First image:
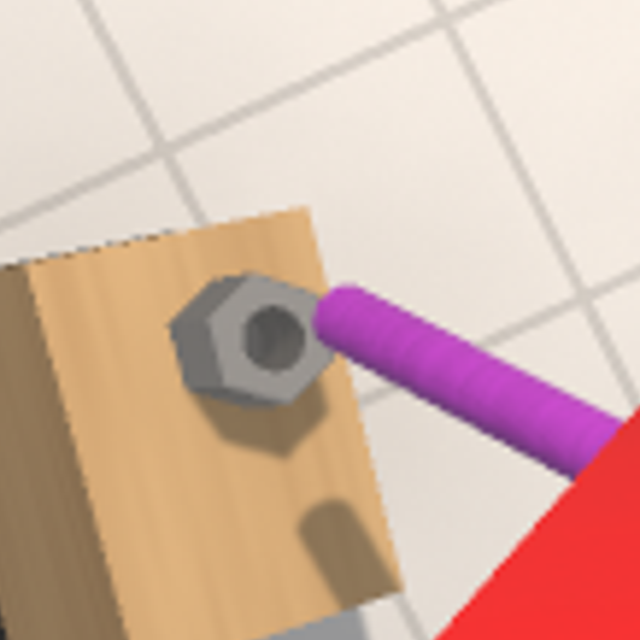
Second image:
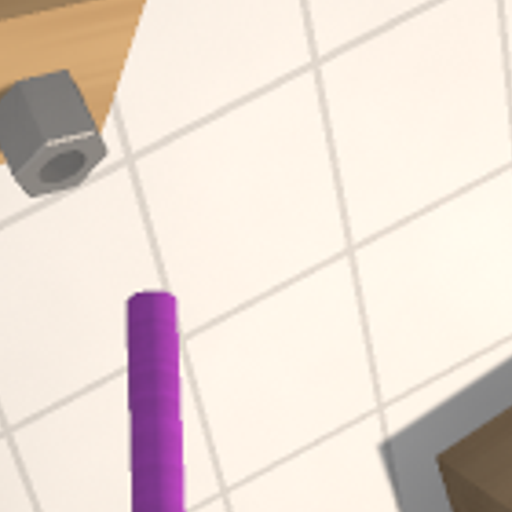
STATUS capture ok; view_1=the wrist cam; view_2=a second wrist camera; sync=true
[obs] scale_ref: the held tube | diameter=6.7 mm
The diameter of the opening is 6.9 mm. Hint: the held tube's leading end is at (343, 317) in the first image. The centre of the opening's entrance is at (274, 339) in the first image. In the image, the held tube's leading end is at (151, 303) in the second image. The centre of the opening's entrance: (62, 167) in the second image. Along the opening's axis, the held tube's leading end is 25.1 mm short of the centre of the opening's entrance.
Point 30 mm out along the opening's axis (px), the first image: (410, 323)
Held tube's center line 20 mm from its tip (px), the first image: (463, 380)
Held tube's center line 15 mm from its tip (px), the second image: (155, 408)
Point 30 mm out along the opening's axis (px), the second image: (145, 353)
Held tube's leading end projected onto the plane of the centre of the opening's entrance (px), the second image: (79, 145)
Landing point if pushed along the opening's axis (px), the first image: (233, 331)
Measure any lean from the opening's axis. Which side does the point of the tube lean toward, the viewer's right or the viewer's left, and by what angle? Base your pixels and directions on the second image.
The viewer's right, 19.6°
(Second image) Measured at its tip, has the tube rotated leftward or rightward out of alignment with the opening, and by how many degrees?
Rightward, 19.6°
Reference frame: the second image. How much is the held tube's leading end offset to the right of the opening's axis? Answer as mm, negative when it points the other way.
3
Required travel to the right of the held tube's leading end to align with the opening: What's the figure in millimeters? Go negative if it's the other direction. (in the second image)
-3
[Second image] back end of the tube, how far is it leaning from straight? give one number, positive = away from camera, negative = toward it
-7.2°
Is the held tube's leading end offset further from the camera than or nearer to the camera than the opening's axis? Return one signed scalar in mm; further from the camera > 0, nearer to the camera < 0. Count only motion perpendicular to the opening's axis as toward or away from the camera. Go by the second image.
-3
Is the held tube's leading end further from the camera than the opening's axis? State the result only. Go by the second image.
No
